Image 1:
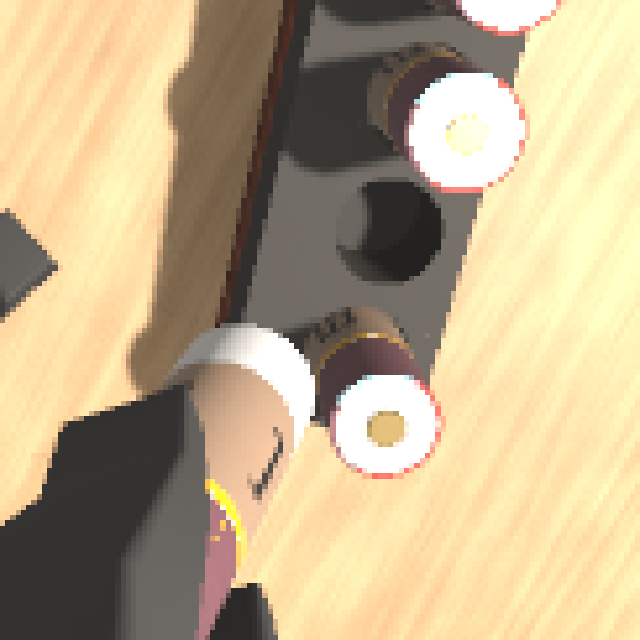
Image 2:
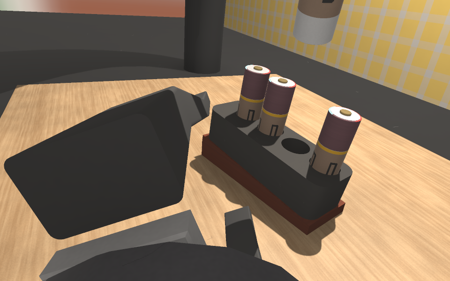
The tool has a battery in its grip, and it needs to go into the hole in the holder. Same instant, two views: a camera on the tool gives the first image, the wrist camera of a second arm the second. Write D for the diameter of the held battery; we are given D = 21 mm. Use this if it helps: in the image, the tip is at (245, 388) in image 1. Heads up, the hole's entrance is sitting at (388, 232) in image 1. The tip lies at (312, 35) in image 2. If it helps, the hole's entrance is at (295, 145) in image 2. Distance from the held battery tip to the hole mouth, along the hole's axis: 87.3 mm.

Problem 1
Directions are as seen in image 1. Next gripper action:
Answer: Swing the battery's rear end 17 deg to the right and 5 deg toward the top of the picture, pivoting on its tip. Move the battery 34.8 mm to the right and 3.0 mm toward the top of the picture. Then slide it straight in.
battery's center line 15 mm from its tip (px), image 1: (221, 430)
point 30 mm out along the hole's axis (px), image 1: (413, 269)
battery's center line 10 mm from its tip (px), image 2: (316, 17)
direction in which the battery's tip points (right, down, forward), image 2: [-0.01, 0.67, 0.74]
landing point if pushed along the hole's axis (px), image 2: (275, 164)
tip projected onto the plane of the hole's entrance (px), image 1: (219, 247)
